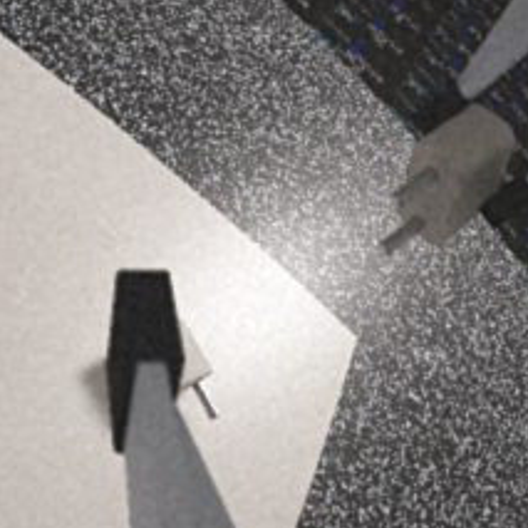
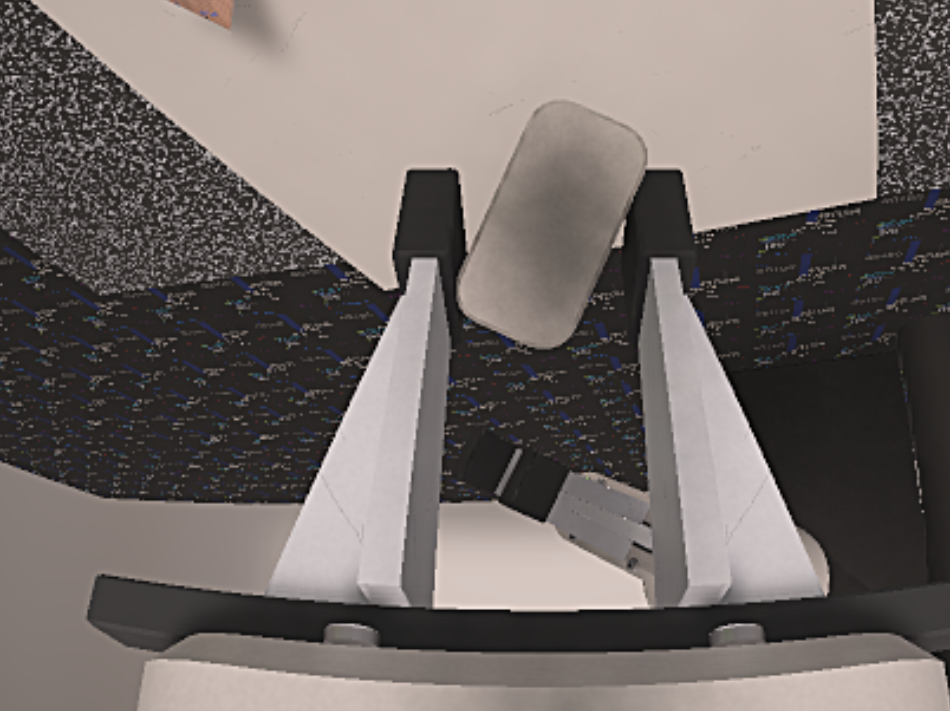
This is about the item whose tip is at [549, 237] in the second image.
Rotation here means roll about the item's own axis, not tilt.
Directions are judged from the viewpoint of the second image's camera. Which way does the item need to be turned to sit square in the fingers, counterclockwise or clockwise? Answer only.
counterclockwise
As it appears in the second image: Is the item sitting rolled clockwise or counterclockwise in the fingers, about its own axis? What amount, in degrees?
clockwise, 24°
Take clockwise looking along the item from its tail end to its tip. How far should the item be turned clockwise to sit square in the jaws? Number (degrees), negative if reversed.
-24
